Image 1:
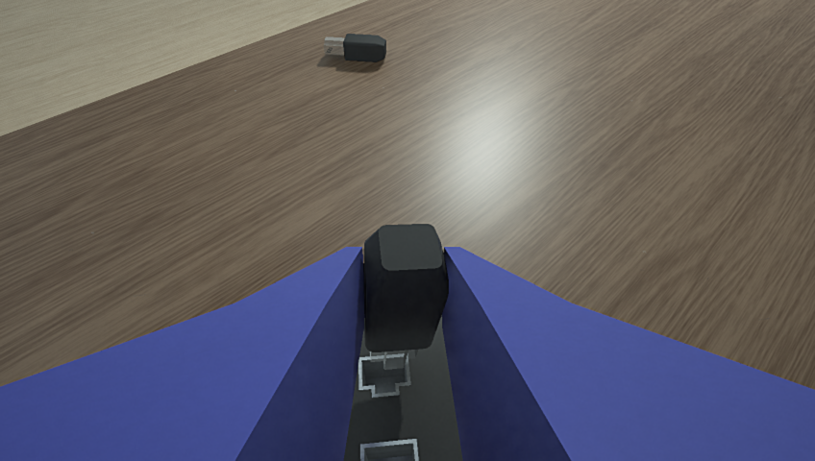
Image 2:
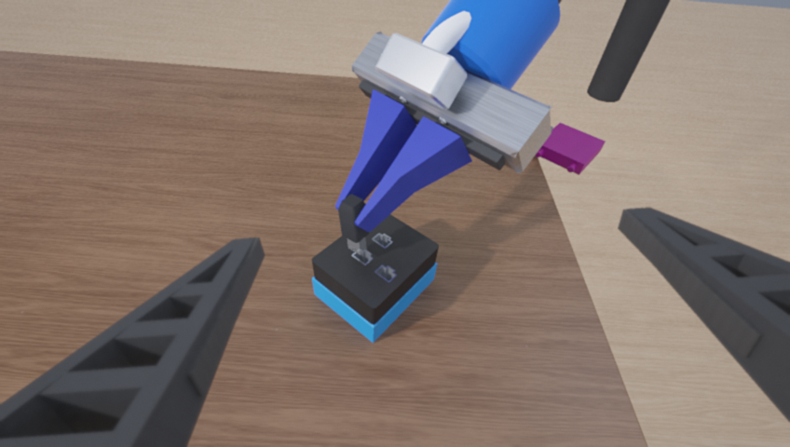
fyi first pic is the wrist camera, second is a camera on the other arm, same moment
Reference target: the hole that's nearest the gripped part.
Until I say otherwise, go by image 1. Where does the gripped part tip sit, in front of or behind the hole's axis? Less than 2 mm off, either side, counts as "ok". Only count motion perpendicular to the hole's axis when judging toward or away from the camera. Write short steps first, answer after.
Image 1: lower end at (391, 348), hole at (384, 371)
Image 2: lower end at (357, 249), hole at (362, 256)
Let g be the gap along the axis, d the offset away from image 1's camera, and s the offset to the right in image 1
s ≈ 2.5 mm
In image 1 it looks 5.3 mm out along the axis: 0.34 g + 0.94 d - 0.03 s = 5.3
In image 2 it looks 5.5 mm out along the axis: 0.64 g - 0.56 d + 0.53 s = 5.5
Solving: g = 8.8 mm, d = 2.6 mm
Answer: behind
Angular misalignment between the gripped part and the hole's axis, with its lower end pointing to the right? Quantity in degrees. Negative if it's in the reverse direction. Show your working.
Lower end at (391, 348)
30 mm back along its center line: (402, 288)
If it were straight, that would be at (388, 288)
The difference has a component of 13.6 px to the right
At about 4.9 px/mm, that's 13.6 / 4.9 = 2.8 mm
Its top leans asin(2.8 / 30) = 5° that way, so its lower end points to the left
Answer: -5
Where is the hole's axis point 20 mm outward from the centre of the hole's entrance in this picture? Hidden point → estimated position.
(381, 340)
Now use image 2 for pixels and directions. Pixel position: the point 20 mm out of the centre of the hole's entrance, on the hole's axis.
(362, 238)
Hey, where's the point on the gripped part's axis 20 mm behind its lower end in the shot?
(355, 228)
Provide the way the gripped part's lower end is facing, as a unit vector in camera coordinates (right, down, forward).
[0.01, 0.74, 0.67]
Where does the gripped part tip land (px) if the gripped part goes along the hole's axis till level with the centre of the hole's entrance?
(357, 257)
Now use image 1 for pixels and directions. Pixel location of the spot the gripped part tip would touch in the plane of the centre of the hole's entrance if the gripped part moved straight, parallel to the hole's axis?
(392, 361)
